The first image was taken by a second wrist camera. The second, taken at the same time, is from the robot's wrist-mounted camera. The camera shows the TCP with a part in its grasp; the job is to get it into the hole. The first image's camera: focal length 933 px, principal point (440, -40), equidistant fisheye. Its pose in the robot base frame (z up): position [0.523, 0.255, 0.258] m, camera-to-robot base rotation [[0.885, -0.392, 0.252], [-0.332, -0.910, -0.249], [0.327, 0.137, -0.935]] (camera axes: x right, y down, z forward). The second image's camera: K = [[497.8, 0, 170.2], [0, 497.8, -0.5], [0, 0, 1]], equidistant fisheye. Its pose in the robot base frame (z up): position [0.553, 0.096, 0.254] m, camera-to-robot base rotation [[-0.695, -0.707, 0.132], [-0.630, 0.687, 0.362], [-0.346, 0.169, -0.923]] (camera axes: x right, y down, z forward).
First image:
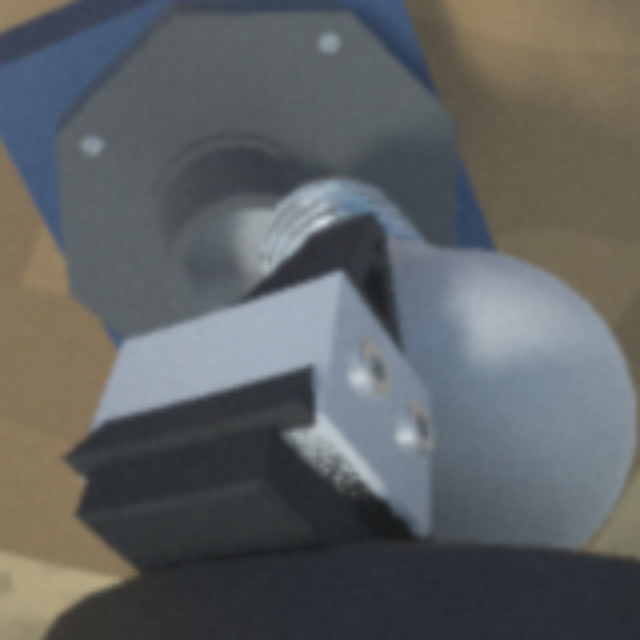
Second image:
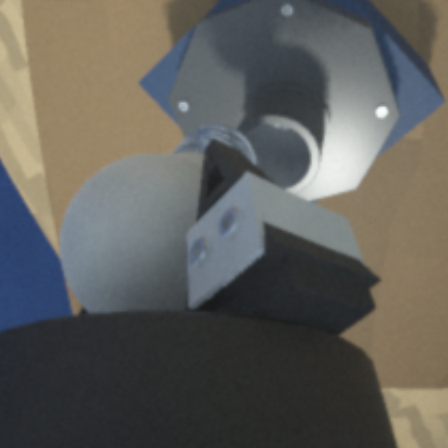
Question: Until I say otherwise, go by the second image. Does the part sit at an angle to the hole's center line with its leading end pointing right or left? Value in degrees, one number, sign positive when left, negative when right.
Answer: -2
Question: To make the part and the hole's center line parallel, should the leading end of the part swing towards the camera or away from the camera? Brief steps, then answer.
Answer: If it were straight, the part would be seen about 32° from end-on
It's seen about 28° from end-on
Its rear end leans 32 - 28 = 4° towards the camera, so its leading end points away from the camera
Final answer: Towards
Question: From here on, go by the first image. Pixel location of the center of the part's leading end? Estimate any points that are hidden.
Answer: (329, 242)
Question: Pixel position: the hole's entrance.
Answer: (253, 273)
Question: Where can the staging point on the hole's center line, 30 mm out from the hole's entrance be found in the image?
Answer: (281, 354)
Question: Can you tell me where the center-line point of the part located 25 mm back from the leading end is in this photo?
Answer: (376, 312)
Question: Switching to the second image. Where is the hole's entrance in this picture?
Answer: (273, 158)
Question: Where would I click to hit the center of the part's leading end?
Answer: (218, 158)
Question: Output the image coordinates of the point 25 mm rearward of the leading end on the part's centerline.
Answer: (195, 192)
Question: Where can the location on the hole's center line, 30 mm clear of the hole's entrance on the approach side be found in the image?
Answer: (257, 203)
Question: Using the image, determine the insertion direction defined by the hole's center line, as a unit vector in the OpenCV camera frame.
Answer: [0.35, -0.17, 0.92]
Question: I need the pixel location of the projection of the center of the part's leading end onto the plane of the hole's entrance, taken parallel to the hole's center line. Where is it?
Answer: (229, 139)
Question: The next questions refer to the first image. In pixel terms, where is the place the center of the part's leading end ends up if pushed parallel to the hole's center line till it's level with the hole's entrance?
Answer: (311, 210)
